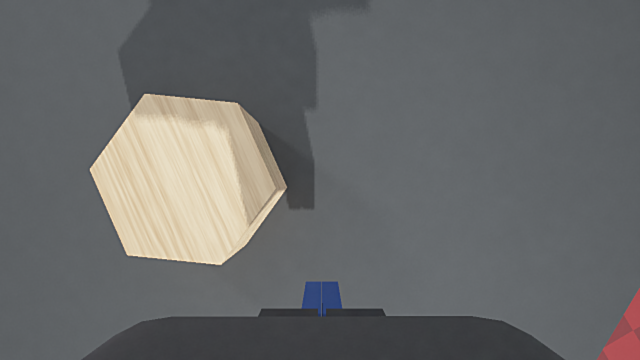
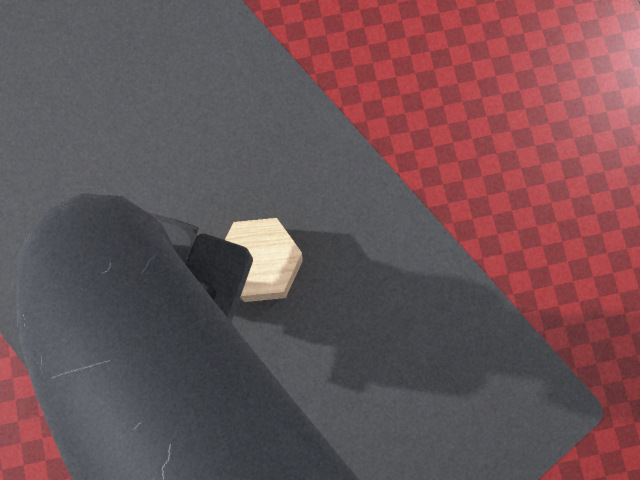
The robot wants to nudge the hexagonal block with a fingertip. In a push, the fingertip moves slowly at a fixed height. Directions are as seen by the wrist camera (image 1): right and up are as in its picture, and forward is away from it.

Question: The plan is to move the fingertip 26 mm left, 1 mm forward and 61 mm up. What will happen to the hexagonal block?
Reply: It slides, and turns counterclockwise by about 35° (seen from above).
